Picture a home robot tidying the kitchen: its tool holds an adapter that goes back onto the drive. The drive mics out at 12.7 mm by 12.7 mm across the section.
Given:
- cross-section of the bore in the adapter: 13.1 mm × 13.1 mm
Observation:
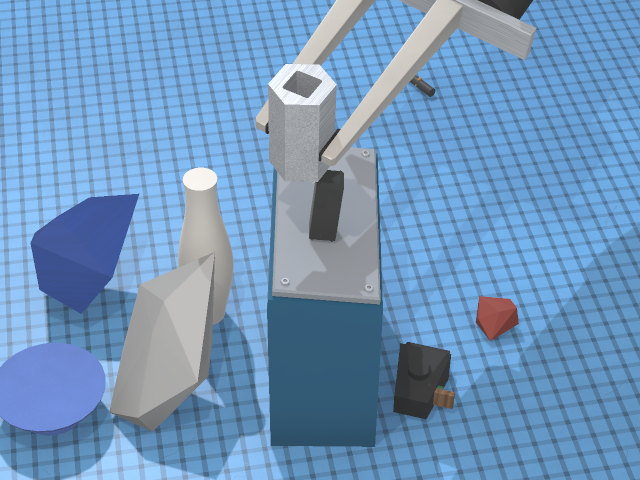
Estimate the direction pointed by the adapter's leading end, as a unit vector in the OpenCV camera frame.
[-0.02, 0.66, 0.75]

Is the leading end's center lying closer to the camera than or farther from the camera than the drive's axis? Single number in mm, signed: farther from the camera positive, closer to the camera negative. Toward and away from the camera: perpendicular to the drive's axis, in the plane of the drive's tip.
-1.4

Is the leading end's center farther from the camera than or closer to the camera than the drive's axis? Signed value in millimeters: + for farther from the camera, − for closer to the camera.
-1.4

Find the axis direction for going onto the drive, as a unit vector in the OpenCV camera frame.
[-0.11, 0.71, 0.70]

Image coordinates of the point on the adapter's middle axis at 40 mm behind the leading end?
[302, 97]

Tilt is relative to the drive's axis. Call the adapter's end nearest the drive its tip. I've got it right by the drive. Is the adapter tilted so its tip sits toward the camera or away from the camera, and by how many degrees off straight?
Tip away from the camera, 5°

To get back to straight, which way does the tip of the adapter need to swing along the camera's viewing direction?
Toward the camera

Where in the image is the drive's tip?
[330, 176]

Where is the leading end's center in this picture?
[301, 161]

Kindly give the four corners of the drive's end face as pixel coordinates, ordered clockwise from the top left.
[319, 167], [341, 169], [342, 185], [319, 183]

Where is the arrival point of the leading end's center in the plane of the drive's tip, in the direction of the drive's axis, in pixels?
[299, 174]

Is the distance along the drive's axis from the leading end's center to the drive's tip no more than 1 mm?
No

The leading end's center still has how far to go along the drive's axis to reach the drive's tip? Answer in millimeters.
7.5 mm

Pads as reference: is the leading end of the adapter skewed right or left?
Right

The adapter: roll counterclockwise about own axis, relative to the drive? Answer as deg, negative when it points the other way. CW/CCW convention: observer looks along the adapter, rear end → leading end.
-29

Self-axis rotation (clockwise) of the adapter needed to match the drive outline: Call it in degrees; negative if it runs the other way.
-29

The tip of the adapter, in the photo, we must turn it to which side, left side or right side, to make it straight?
left

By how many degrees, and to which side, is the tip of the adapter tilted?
5° to the right

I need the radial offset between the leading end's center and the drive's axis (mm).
14.1 mm

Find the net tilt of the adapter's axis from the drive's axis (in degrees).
7°
